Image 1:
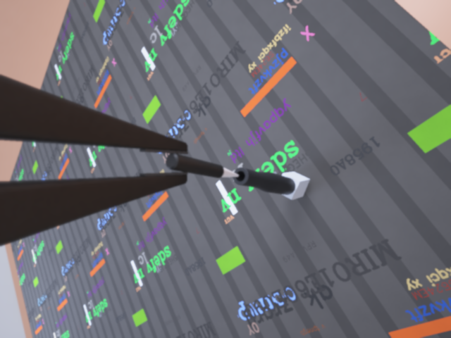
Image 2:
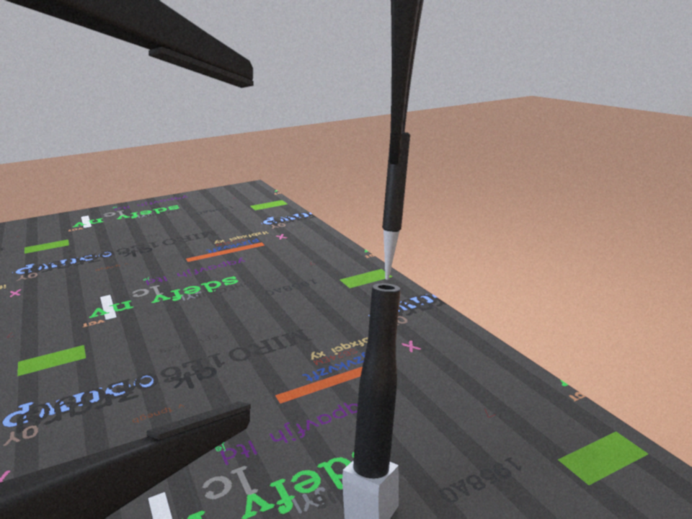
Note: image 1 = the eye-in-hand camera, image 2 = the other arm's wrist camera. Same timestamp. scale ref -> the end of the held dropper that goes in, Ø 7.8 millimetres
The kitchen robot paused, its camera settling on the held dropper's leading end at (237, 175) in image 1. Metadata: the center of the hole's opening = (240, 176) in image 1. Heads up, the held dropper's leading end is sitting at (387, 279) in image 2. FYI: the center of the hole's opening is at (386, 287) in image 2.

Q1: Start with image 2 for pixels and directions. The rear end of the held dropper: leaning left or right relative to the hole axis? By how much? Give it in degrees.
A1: right, 0.4°
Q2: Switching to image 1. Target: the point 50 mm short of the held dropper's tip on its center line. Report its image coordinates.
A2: (194, 166)
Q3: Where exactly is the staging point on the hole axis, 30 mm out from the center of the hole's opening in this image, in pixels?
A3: (217, 171)
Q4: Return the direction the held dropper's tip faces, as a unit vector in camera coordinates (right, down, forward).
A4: [0.53, 0.13, 0.84]
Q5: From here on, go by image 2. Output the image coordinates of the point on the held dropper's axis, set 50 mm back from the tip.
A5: (396, 175)
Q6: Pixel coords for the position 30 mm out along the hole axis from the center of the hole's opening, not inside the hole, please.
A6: (391, 226)
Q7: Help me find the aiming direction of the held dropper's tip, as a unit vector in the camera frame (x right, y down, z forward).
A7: [-0.07, 0.97, 0.24]
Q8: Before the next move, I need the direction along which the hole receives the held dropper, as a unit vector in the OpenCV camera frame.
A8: [-0.06, 0.97, 0.24]
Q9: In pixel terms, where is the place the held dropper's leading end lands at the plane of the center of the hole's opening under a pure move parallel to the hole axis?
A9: (386, 287)
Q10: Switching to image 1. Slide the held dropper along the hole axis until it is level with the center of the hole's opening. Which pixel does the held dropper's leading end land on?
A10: (240, 176)
